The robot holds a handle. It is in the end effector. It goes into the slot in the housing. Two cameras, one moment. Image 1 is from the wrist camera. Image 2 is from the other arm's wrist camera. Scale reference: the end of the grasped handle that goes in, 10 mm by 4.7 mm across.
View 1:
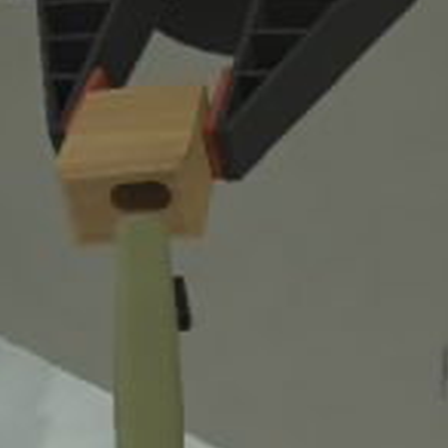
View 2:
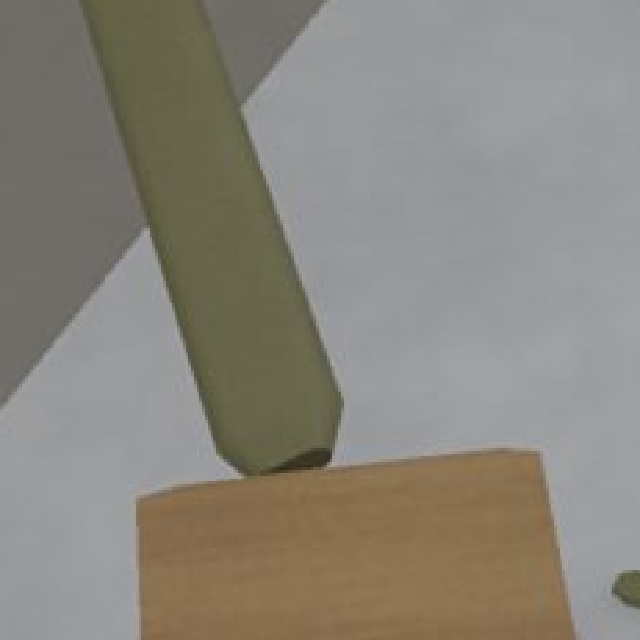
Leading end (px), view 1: (141, 222)
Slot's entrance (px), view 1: (140, 197)
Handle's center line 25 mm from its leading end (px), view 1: (144, 288)
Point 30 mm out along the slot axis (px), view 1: (113, 285)
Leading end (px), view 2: (294, 470)
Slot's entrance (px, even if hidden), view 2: (307, 517)
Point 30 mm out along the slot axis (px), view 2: (276, 203)
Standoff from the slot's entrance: 5.7 mm
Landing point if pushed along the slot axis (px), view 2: (300, 535)
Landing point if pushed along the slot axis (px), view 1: (146, 207)

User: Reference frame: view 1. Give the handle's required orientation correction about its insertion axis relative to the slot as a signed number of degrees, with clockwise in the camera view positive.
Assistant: -22°

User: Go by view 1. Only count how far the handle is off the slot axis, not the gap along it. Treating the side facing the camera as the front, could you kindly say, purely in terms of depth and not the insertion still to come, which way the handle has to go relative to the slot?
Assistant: Toward the front

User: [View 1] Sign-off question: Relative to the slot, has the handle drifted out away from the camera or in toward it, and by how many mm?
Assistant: Out away from the camera, 1.6 mm

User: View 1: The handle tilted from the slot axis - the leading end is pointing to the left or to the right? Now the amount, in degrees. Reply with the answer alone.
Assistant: 8° left

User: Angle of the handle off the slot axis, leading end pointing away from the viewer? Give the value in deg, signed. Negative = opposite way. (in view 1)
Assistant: 7

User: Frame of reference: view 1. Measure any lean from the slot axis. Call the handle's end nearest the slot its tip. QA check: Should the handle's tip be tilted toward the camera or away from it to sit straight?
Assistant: The tip should be tilted 7° toward the camera.

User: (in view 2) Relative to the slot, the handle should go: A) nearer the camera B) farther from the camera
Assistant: A

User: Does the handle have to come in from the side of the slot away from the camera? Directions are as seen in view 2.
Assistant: Yes

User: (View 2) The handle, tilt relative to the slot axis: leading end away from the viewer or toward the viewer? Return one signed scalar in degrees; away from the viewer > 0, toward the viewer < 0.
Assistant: 2
